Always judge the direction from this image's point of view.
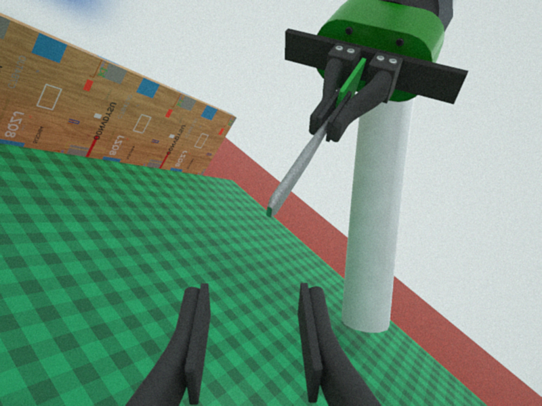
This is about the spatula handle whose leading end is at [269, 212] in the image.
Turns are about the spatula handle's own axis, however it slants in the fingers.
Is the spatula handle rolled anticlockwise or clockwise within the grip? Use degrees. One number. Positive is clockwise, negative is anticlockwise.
6

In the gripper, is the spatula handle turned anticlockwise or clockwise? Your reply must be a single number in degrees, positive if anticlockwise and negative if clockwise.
-6
